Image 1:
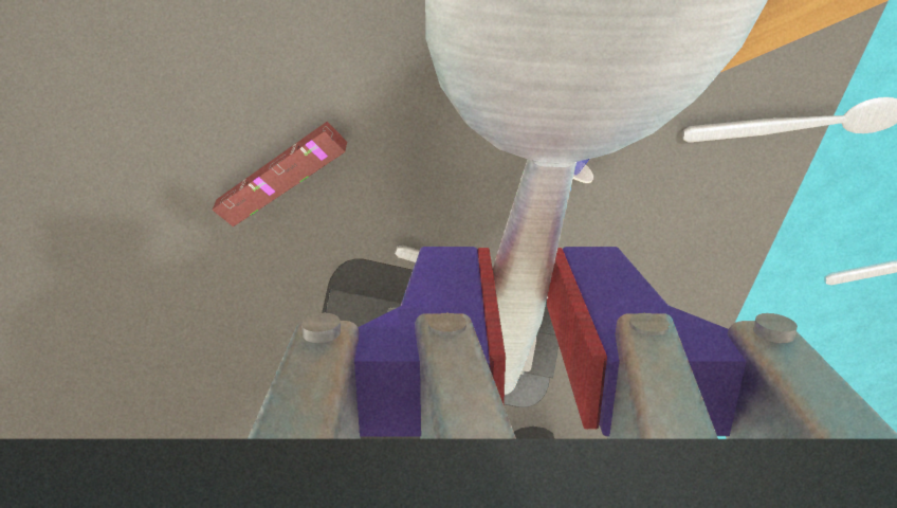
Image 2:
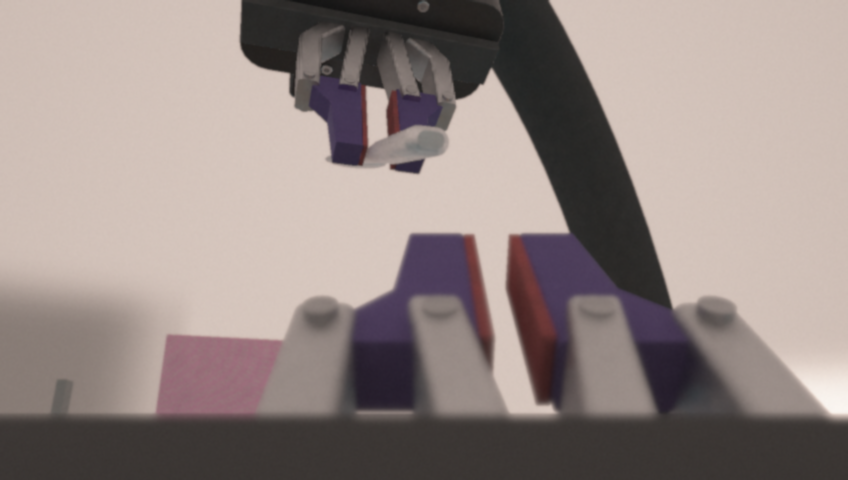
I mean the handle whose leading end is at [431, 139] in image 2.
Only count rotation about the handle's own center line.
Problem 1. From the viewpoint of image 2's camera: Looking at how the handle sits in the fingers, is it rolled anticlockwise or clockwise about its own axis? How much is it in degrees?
2 degrees anticlockwise
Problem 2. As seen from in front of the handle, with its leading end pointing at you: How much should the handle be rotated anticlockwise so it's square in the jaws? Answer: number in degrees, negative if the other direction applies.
-2
